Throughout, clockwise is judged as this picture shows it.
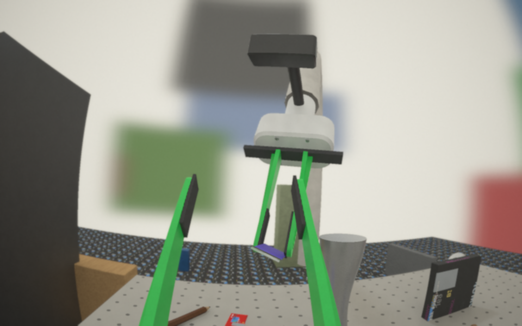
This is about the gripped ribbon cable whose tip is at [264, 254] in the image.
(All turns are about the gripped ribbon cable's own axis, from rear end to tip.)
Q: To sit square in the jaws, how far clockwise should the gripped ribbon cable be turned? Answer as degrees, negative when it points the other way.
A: -17
